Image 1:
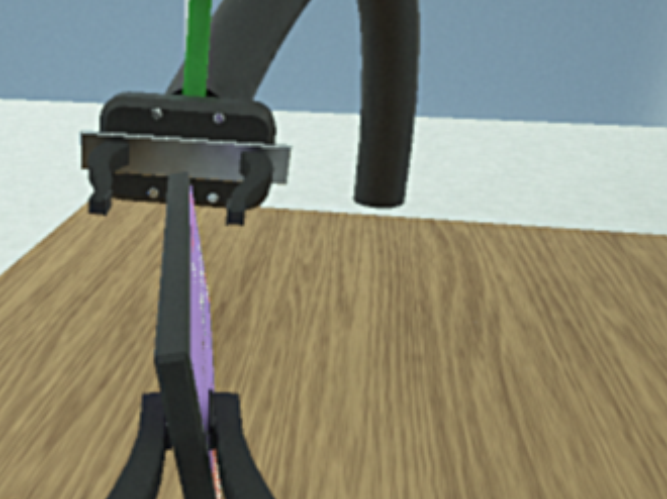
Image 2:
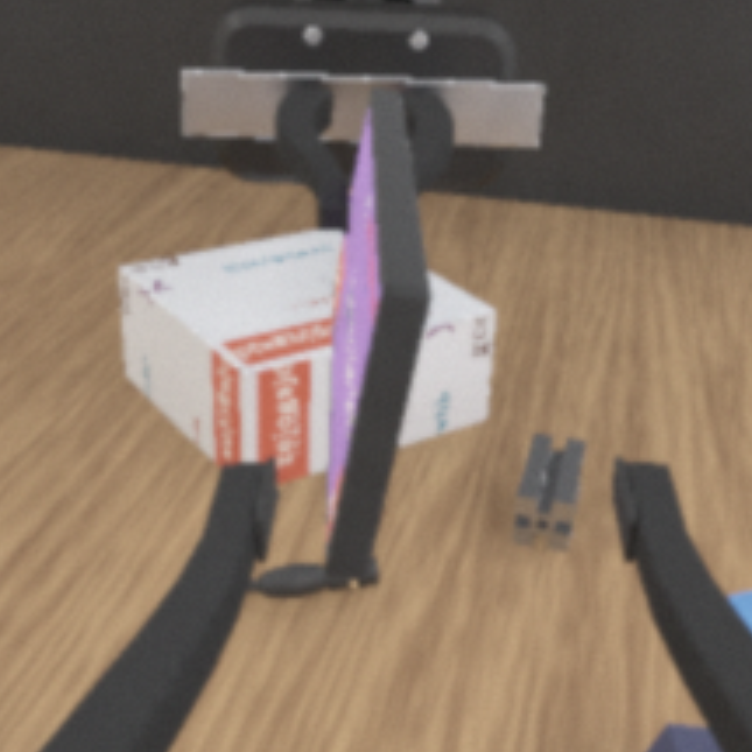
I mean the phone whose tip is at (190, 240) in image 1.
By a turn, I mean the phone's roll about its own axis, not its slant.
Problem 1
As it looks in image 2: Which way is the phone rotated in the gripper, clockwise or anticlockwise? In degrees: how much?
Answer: clockwise, 9°
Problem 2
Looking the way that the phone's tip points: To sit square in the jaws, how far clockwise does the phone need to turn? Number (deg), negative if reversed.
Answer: +9
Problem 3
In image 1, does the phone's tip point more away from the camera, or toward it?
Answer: away
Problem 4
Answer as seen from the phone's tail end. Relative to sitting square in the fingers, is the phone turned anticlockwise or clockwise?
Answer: anticlockwise
